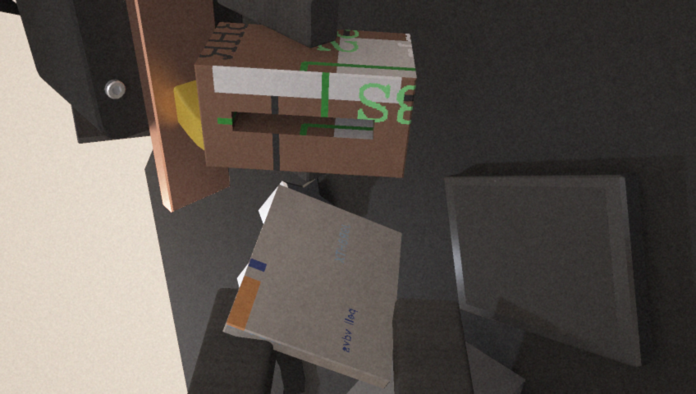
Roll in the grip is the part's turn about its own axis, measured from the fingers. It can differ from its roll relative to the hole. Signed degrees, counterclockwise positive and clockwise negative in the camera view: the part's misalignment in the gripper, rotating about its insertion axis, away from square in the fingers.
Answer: -19°
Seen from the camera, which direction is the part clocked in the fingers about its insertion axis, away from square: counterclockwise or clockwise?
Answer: clockwise
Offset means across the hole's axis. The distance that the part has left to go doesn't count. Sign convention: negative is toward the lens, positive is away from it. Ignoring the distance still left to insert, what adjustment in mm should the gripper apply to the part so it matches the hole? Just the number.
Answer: -11.2
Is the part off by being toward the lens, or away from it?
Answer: Away from the lens, 11.2 mm.
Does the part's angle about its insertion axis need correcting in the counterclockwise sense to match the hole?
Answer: Yes.
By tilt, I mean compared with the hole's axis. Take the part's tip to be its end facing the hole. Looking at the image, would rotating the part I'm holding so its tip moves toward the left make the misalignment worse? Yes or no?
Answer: No
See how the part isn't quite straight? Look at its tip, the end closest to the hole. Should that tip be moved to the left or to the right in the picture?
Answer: Left
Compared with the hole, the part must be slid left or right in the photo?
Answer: Left
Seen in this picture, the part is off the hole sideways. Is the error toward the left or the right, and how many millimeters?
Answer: Toward the right, 8.4 mm
